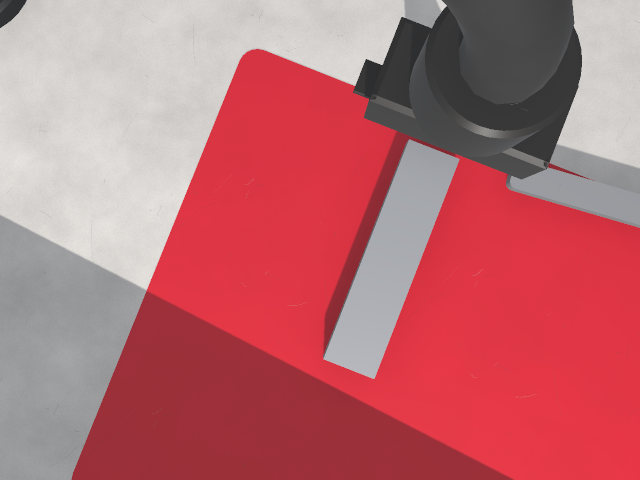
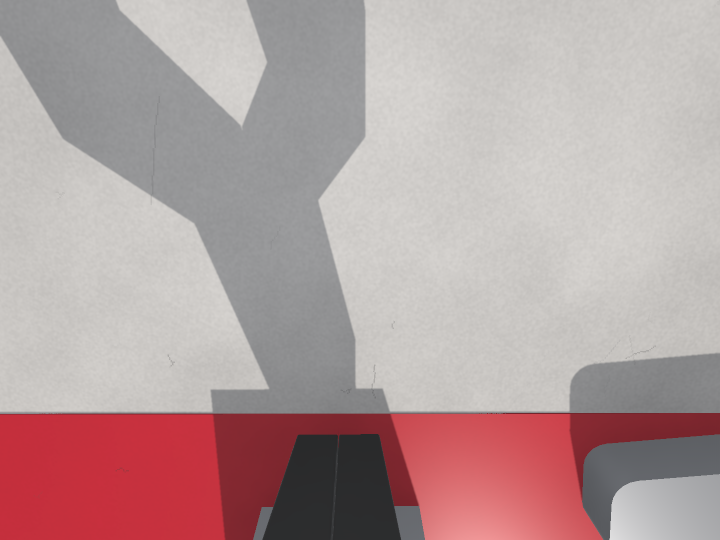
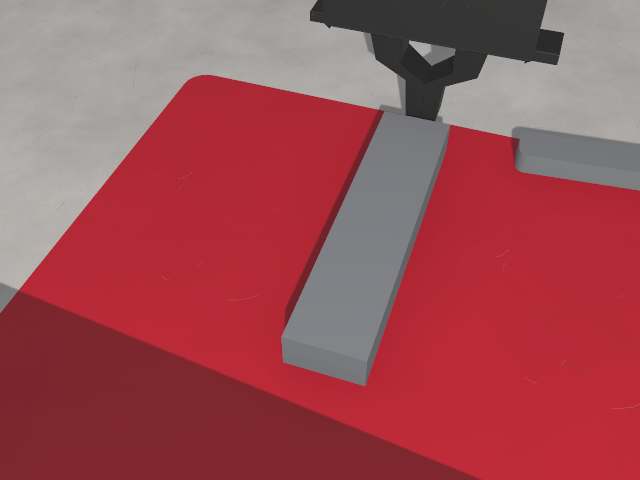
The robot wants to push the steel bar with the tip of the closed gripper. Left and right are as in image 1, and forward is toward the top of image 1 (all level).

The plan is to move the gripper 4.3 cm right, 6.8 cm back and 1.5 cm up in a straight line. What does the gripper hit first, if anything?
The steel bar
